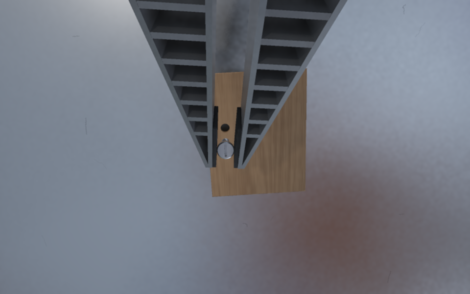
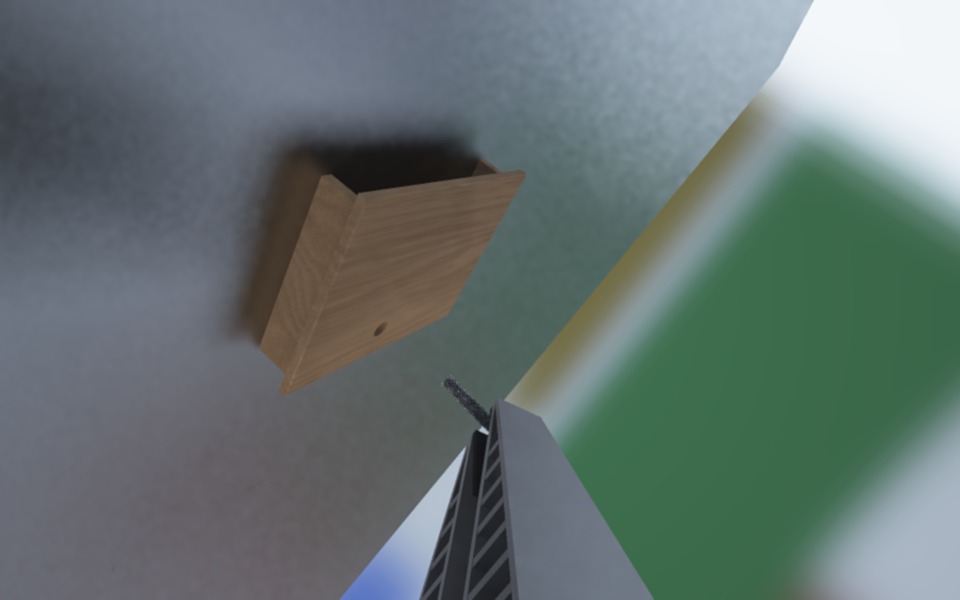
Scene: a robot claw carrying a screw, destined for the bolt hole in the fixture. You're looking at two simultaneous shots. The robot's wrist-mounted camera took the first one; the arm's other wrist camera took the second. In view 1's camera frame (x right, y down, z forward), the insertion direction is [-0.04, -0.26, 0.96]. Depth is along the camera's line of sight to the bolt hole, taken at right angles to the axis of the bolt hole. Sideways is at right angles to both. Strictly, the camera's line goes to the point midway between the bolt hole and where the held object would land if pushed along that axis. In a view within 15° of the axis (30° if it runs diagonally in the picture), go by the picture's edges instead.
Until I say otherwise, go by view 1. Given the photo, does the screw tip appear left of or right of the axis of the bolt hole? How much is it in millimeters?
0.0 mm

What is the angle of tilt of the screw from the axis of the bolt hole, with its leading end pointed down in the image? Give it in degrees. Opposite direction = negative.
5

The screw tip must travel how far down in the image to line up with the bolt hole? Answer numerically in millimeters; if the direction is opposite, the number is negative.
-2.4
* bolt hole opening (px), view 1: (225, 128)
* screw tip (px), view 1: (225, 142)
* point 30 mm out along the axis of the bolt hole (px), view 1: (225, 140)
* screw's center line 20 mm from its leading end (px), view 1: (225, 149)
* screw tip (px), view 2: (446, 380)
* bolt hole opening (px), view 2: (380, 329)
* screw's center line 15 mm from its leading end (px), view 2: (484, 418)
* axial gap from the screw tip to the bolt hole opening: 23.9 mm
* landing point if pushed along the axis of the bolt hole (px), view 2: (385, 327)
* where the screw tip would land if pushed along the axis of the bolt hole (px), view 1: (225, 132)
